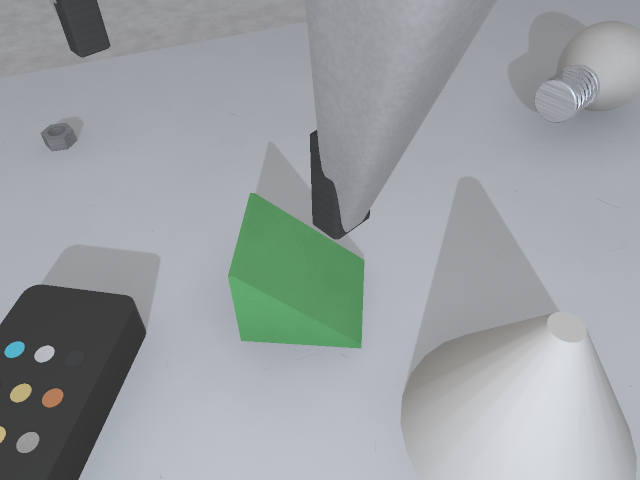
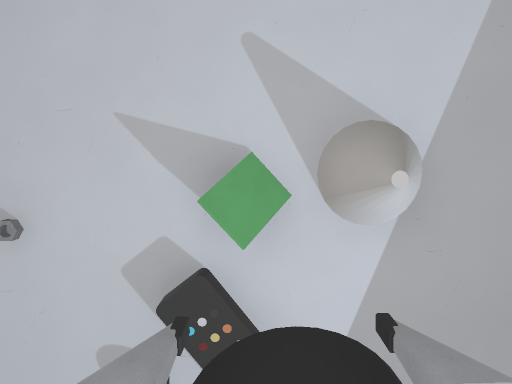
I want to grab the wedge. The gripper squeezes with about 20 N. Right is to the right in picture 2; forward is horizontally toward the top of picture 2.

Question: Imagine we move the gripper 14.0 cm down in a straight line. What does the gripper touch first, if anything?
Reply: The table
